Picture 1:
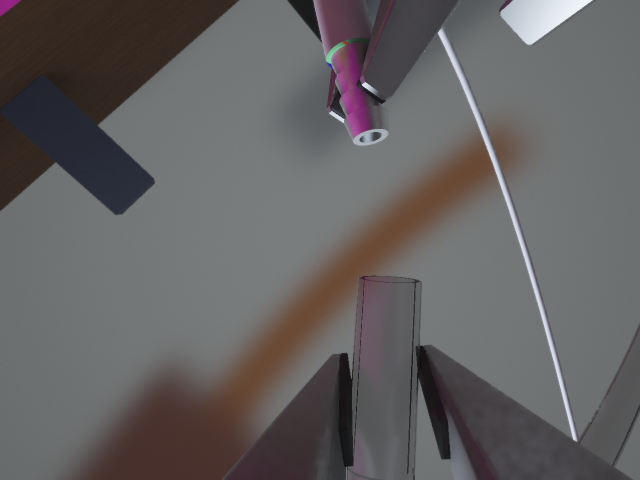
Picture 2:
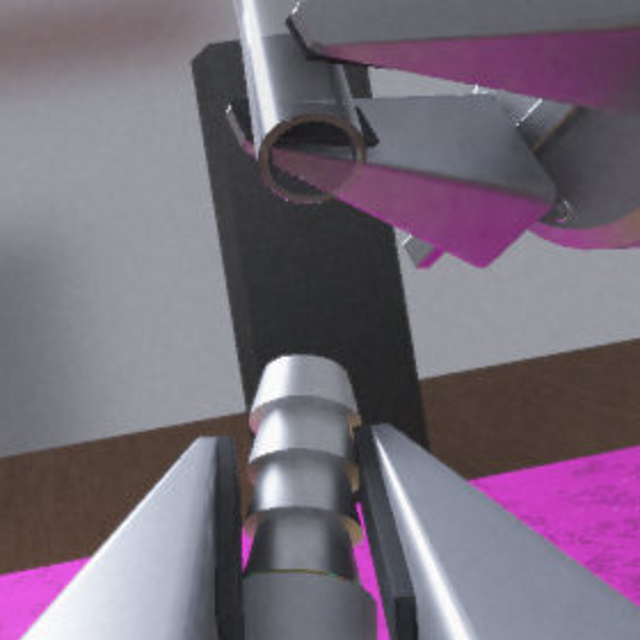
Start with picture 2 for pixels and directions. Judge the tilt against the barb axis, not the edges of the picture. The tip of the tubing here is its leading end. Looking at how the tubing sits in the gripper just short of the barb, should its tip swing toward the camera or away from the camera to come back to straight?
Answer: Its tip should swing 14° away from the camera.
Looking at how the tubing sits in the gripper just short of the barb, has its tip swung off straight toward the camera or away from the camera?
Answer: Its tip has swung 14° toward the camera.
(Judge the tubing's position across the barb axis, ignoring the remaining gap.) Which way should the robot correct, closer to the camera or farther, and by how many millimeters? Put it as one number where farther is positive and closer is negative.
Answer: -4.7 mm
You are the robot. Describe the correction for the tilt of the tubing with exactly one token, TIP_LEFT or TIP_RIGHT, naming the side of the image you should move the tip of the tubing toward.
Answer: TIP_LEFT
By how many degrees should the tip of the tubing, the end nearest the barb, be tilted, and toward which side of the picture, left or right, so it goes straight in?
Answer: 7° to the left
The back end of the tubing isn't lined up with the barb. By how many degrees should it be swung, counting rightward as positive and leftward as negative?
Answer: +7°
